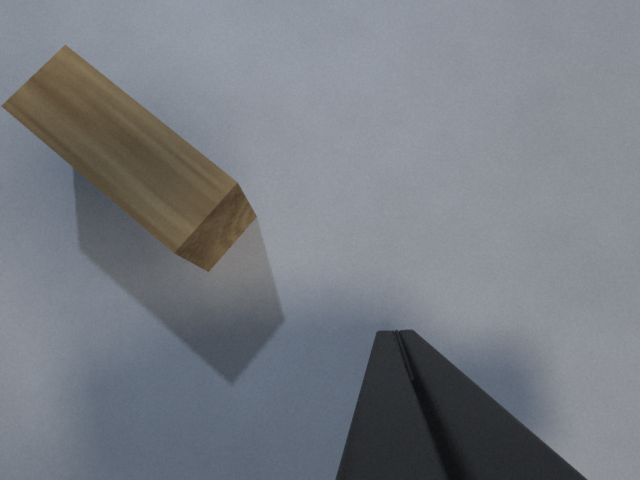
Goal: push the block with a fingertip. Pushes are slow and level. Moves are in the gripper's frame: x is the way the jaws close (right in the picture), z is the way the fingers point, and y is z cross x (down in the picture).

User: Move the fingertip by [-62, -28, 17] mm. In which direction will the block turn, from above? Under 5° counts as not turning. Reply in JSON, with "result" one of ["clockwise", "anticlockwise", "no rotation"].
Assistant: {"result": "clockwise"}

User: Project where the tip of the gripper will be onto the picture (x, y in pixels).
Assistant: [172, 233]

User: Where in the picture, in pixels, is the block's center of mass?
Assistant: [142, 167]

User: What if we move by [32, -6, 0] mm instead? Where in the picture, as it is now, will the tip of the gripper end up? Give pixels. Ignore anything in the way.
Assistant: [511, 318]
